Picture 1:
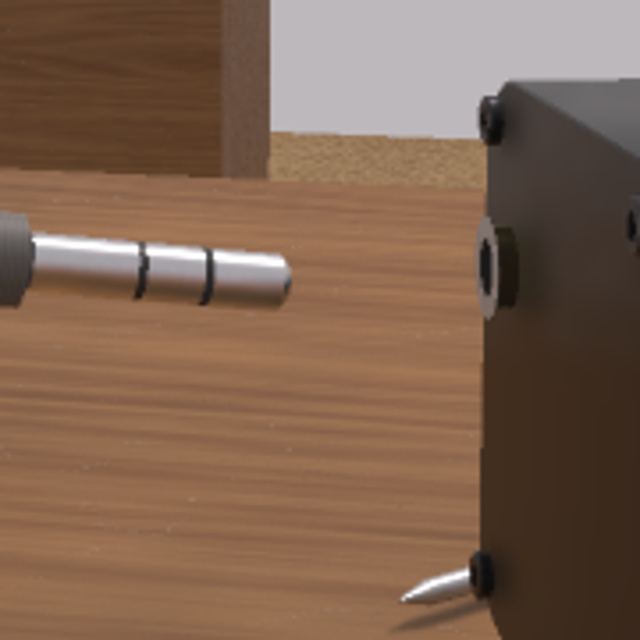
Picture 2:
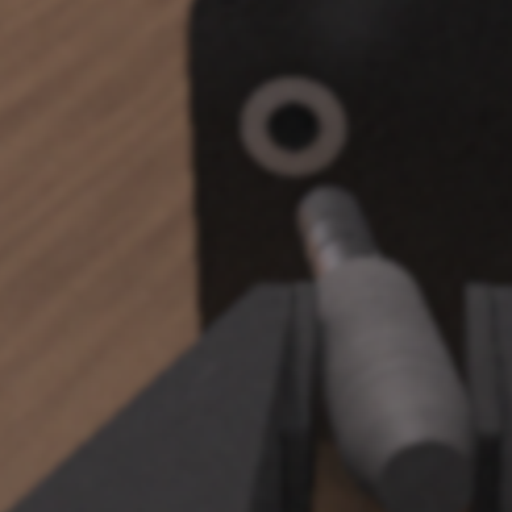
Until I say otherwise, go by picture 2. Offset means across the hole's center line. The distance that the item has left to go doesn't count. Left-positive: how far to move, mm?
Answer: 4.9 mm
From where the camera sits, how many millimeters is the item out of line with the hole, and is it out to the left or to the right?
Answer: 4.9 mm, to the right
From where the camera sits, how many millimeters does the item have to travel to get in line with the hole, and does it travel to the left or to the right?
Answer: 4.9 mm, to the left
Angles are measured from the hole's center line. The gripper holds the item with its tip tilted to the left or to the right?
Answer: The tip is tilted to the left.
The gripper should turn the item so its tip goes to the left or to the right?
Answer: So the tip goes to the right.
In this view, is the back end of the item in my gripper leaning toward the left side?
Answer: No
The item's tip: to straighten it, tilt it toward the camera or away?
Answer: Toward, by 9°.
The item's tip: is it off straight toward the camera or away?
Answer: Away, by 9°.
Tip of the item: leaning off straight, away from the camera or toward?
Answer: Away
